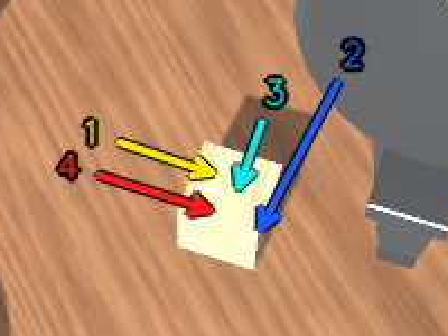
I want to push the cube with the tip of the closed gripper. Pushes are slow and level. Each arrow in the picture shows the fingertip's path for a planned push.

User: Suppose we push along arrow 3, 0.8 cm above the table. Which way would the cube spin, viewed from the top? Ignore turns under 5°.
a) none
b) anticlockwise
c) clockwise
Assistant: a
